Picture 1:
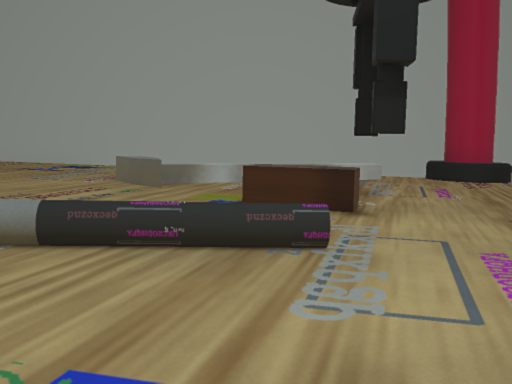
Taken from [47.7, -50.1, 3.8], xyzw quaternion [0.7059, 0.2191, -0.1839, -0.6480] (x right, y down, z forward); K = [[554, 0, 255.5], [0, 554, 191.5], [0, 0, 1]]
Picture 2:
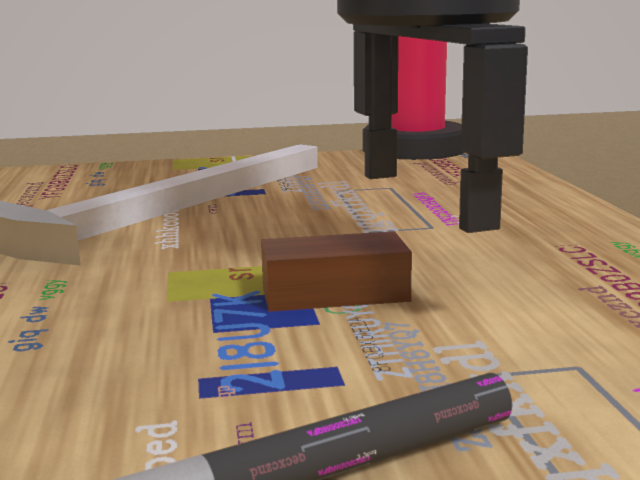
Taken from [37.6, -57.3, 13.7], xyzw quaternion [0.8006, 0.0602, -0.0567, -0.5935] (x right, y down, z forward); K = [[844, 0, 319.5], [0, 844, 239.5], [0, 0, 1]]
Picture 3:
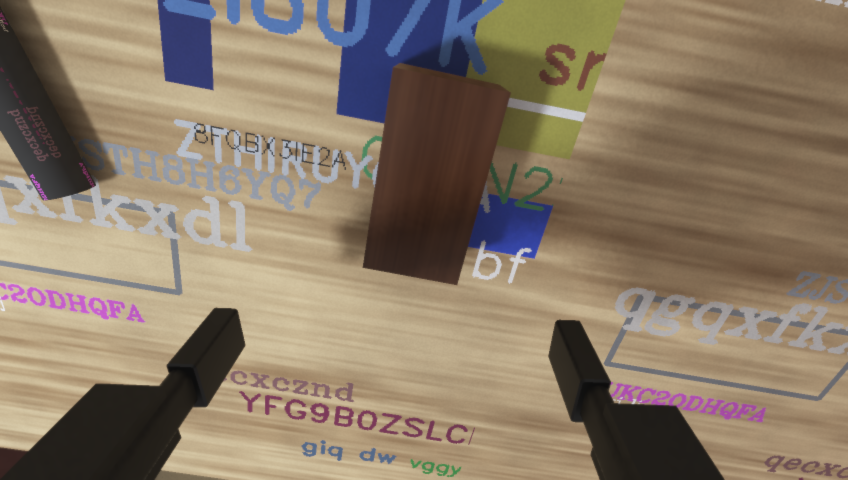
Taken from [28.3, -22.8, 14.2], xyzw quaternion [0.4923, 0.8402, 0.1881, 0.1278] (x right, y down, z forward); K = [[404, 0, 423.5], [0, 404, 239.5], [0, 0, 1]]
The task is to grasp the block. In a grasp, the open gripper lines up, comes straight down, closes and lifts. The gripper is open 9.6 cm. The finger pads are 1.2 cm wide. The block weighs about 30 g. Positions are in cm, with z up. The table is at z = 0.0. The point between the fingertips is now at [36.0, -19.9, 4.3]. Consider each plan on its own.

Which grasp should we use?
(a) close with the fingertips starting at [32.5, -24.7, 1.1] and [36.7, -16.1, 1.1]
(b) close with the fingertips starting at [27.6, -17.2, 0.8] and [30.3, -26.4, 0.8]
(b)

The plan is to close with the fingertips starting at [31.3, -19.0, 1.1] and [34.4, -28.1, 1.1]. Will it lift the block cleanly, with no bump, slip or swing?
Yes
